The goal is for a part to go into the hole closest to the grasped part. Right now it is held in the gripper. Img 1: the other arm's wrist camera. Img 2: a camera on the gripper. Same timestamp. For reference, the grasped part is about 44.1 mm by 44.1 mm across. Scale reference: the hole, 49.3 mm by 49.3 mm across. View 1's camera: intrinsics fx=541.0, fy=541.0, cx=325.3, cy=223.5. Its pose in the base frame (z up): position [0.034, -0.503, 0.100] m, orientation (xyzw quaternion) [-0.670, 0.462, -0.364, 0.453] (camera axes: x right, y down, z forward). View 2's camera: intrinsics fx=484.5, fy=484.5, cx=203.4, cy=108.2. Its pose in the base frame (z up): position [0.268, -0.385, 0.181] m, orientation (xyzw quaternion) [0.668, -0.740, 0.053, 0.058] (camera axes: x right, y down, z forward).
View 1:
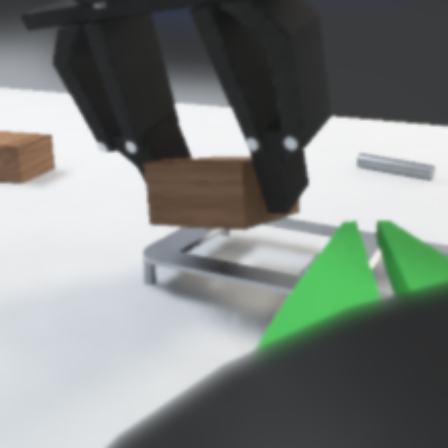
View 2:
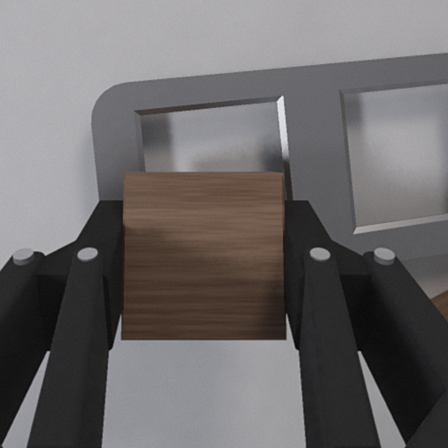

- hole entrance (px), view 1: (264, 241)
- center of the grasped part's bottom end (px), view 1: (228, 219)
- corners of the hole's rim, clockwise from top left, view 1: (185, 250), (239, 217), (334, 234), (296, 272)
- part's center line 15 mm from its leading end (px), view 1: (226, 182)
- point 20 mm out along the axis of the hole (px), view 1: (266, 198)
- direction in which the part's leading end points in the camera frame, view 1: [0.03, 0.99, 0.16]
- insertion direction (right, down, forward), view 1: [-0.07, 0.94, 0.32]
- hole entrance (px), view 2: (217, 178)
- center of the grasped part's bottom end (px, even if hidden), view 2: (203, 241)
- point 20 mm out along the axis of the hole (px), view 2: (229, 187)
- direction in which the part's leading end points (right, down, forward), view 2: [0.00, 0.11, 0.99]
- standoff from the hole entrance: 14.1 mm
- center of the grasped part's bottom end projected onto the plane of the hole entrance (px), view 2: (197, 230)
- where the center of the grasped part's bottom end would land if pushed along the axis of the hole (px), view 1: (228, 251)
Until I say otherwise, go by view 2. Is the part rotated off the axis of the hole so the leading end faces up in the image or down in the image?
down
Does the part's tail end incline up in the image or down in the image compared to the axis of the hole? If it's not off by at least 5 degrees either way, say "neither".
up
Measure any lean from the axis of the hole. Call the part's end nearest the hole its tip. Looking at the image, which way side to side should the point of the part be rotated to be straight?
Left
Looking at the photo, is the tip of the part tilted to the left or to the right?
To the right.
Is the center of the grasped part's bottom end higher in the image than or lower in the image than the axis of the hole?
lower
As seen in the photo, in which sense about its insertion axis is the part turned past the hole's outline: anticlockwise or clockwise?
clockwise
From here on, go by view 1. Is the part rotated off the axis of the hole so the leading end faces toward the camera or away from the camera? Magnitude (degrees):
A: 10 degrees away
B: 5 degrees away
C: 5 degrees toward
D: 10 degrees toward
D
